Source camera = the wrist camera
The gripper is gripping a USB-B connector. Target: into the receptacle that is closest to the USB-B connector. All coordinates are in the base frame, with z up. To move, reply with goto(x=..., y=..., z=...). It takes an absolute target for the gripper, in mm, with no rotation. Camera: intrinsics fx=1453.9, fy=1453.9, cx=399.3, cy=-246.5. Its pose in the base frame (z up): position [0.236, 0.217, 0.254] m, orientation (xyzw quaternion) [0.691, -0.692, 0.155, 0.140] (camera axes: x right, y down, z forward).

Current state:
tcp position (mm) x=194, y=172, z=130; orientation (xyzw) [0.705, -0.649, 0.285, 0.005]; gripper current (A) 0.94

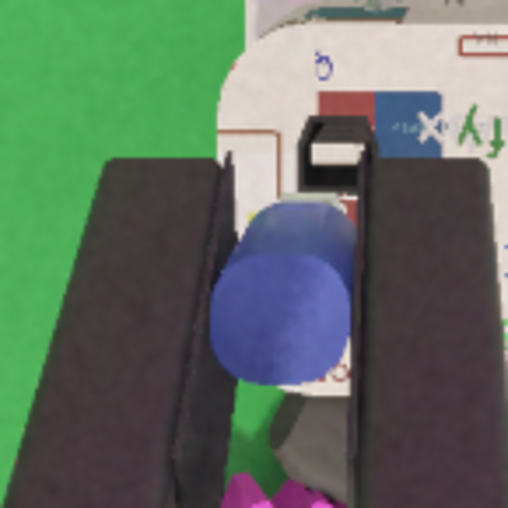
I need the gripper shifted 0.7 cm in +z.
goto(x=194, y=172, z=137)
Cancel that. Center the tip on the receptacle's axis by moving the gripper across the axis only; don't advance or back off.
goto(x=194, y=173, z=130)
